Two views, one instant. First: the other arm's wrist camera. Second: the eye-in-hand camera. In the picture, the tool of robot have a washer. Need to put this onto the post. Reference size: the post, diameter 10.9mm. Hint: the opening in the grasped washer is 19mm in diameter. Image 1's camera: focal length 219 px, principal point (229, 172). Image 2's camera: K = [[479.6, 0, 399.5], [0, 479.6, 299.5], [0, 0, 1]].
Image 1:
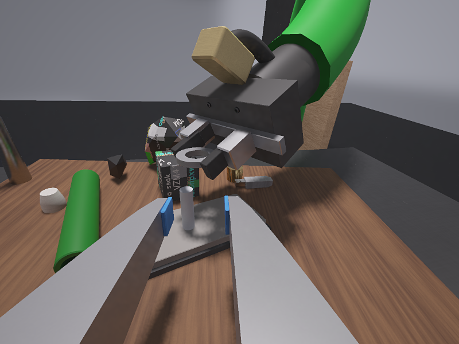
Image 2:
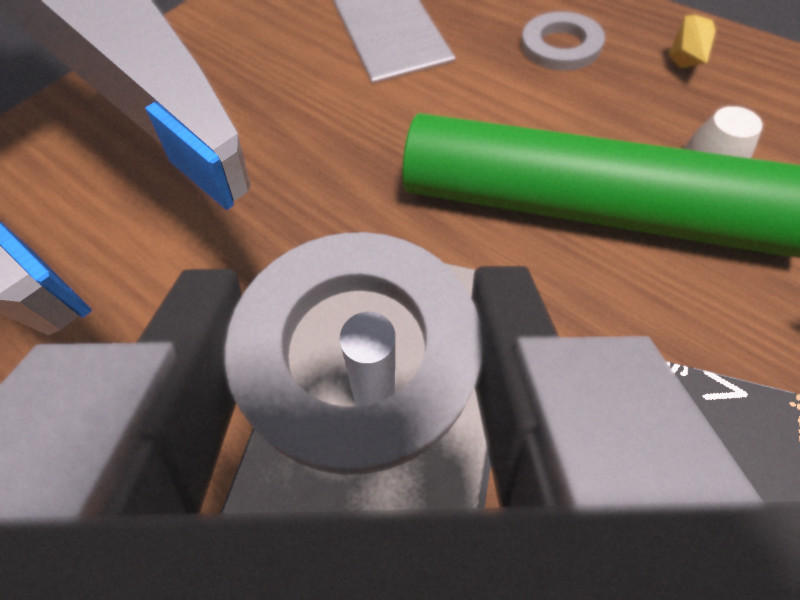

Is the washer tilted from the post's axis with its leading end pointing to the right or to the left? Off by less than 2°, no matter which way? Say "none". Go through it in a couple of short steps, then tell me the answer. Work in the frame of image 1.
Leading end at (197, 159)
10 mm back along its center line: (196, 148)
If it were straight, that would be at (196, 148)
The difference has a component of 0.1 px to the left
At about 1.27 px/mm, that's 0.1 / 1.27 = 0.1 mm
Its back end leans asin(0.1 / 10) = 1° that way, so its leading end points to the right
So: none

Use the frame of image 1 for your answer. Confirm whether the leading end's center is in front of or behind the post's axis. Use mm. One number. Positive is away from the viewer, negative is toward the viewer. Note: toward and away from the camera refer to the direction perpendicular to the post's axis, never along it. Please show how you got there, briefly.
Image 1: leading end at (197, 159), post at (186, 189)
Image 2: leading end at (357, 349), post at (367, 336)
Let g be the gap along the axis, d the offset away from image 1's camera, and s the offset to the right in image 1
s ≈ 10.3 mm
In image 1 it looks 23.3 mm out along the axis: 0.87 g + 0.48 d - 0.02 s = 23.3
In image 2 it looks -1.7 mm out along the axis: 0.4 g - 0.59 d - 0.7 s = -1.7
Solving: g = 23.4 mm, d = 6.5 mm
So: +6.5

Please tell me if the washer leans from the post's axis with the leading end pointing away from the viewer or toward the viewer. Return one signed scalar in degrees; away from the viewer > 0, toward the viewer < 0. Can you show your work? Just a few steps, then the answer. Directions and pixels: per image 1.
If it were straight, the washer would be seen about 68° from end-on
It's seen about 68° from end-on
Its back end leans 68 - 68 = 0°
So: 0
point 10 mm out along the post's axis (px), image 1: (185, 178)
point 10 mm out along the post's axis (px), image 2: (365, 313)
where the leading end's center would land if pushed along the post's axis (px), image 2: (365, 398)
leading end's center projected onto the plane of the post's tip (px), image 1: (198, 185)

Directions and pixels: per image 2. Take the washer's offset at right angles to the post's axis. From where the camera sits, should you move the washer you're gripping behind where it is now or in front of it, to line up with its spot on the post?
Behind
